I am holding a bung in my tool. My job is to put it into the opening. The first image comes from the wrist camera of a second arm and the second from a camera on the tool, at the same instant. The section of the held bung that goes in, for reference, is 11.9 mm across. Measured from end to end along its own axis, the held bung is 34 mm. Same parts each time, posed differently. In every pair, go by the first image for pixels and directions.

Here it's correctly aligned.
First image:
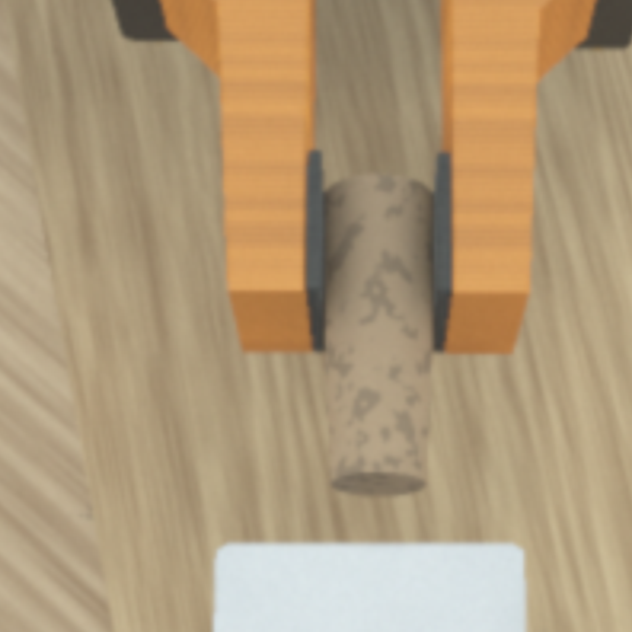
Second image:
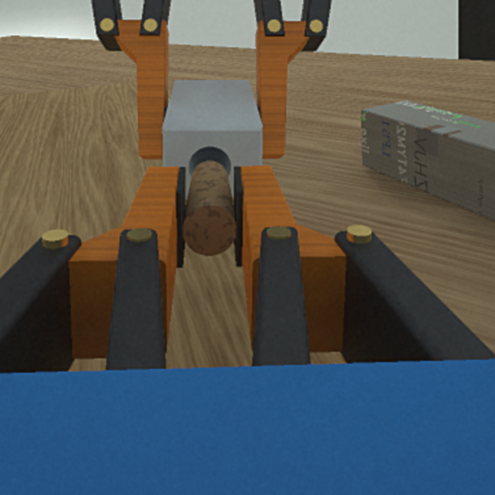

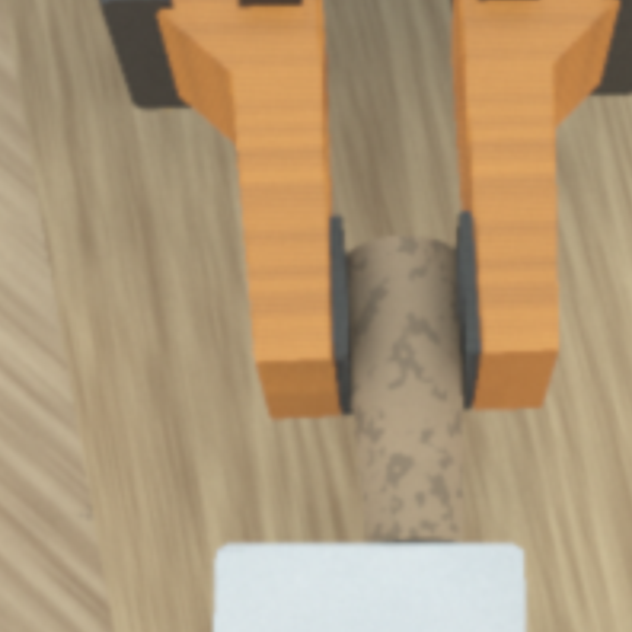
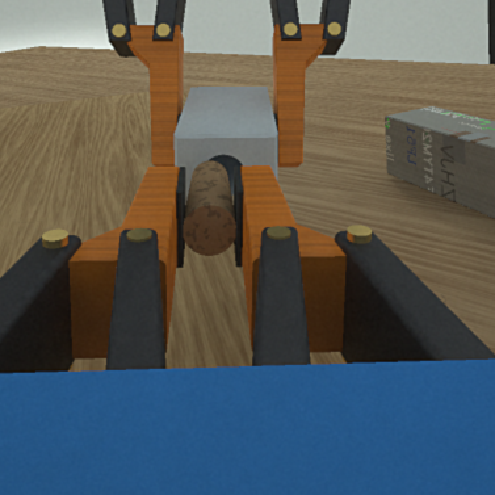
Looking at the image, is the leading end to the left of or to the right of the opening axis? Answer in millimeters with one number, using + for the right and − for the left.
+4

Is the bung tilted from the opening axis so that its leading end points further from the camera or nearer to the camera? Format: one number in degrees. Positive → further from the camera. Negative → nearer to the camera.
-1

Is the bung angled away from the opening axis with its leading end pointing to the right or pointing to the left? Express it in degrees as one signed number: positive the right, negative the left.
+2
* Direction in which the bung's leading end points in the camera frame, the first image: [0.06, 0.96, -0.26]
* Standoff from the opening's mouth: 2 mm

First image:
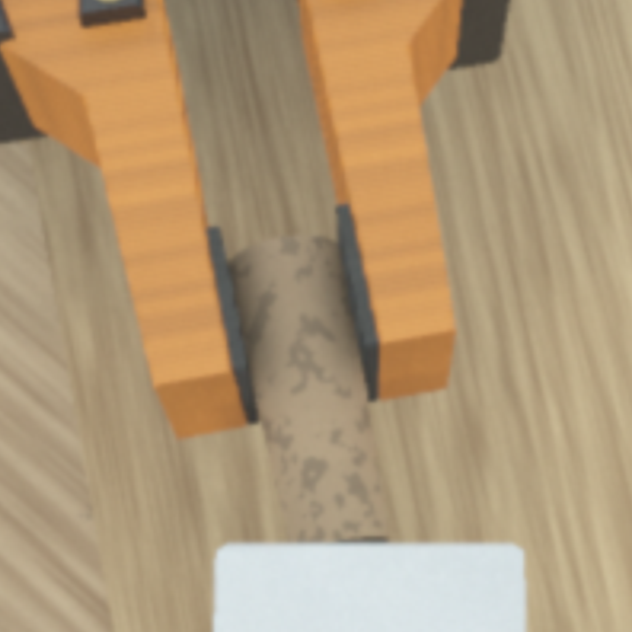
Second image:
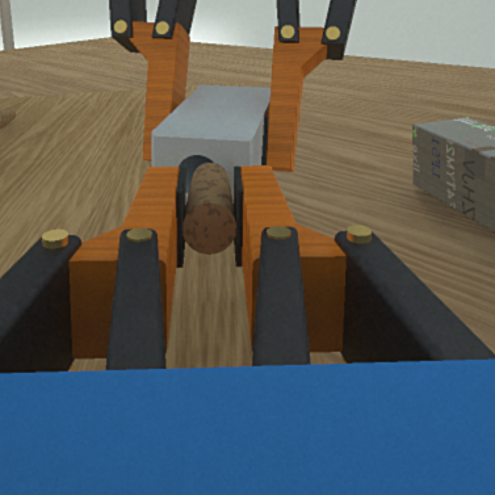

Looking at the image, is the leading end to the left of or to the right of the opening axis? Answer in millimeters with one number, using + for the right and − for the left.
-4

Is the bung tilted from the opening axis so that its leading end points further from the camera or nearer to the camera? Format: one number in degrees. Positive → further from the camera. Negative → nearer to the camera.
+1

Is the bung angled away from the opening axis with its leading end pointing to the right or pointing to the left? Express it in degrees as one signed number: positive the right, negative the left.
+11
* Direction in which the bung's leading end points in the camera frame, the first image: [0.21, 0.96, -0.21]
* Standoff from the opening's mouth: 2 mm

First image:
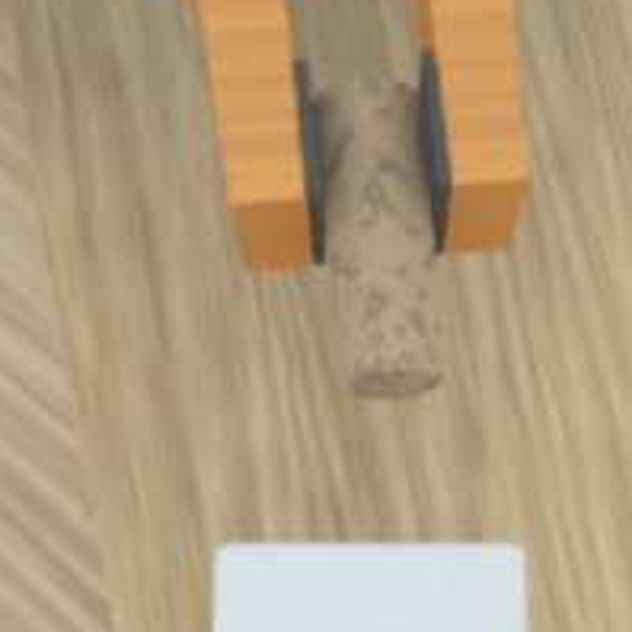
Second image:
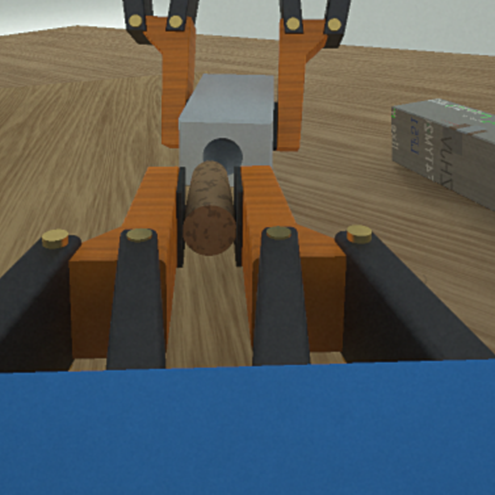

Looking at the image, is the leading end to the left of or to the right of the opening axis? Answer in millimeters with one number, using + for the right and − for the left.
+2

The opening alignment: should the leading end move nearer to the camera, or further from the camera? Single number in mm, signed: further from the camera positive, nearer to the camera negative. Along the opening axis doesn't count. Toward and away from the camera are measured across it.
+1

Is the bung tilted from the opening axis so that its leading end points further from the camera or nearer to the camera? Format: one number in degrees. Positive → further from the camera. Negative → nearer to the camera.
+1

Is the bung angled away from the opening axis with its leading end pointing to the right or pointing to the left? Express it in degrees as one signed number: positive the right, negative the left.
+6
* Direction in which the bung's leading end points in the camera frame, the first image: [0.12, 0.97, -0.23]
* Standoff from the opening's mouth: 20 mm

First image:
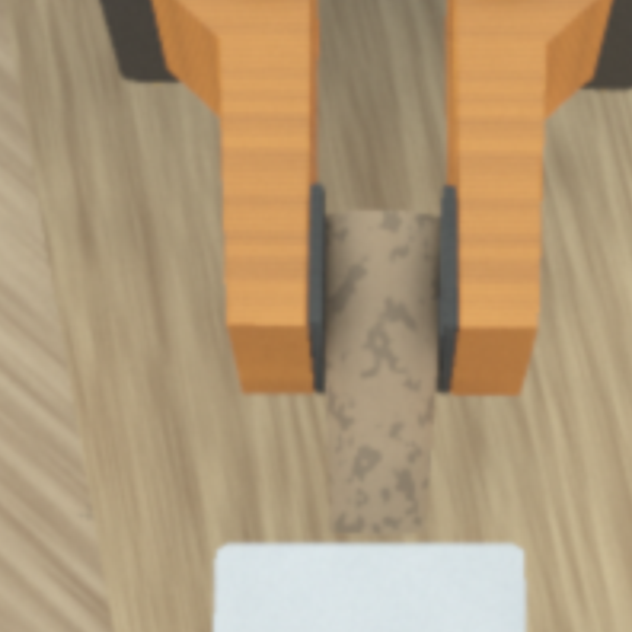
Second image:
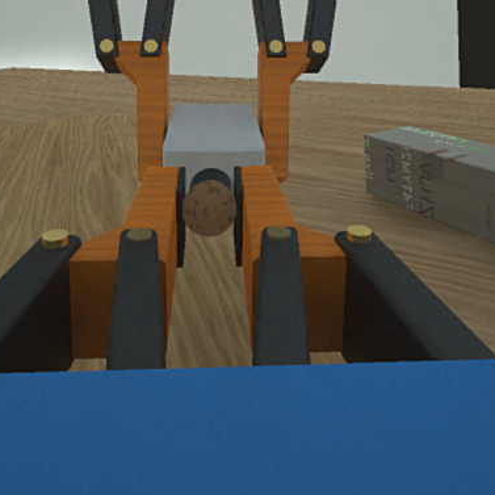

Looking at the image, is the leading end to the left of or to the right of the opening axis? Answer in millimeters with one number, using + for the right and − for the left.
0

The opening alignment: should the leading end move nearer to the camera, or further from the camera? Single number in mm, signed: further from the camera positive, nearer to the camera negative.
-2

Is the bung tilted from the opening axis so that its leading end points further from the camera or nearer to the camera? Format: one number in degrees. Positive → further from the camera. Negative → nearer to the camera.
+16

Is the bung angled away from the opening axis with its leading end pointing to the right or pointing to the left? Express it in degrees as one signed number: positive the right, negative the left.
-1
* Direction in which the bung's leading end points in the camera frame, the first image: [-0.02, 1.00, 0.03]
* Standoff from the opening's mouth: 4 mm
